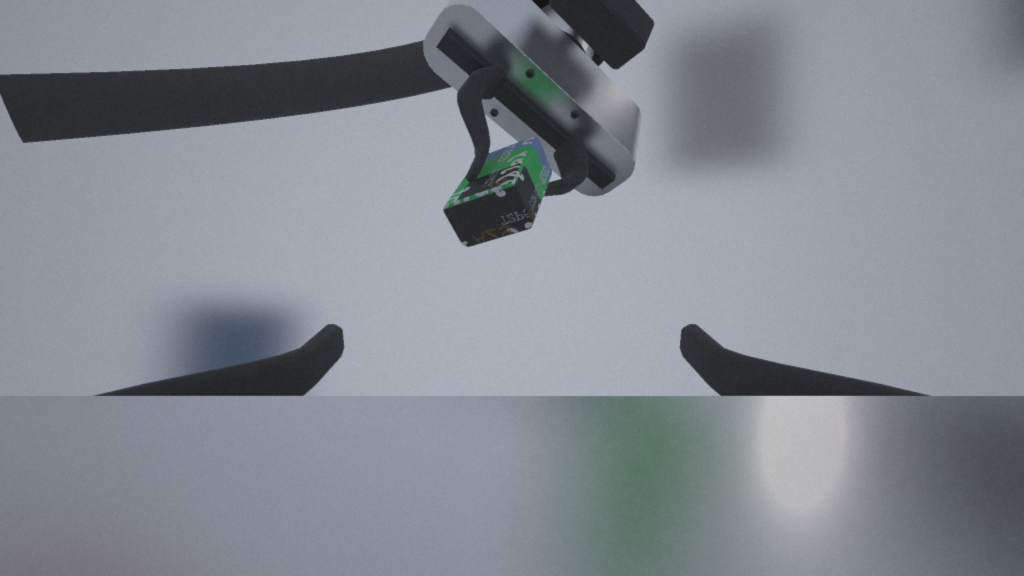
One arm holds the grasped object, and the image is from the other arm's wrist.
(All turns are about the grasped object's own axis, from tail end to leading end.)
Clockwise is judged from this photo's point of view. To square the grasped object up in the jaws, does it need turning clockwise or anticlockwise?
anticlockwise
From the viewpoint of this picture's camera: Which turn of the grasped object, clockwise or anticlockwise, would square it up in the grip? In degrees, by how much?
anticlockwise, 25°
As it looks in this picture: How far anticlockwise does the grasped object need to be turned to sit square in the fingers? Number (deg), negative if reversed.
+25
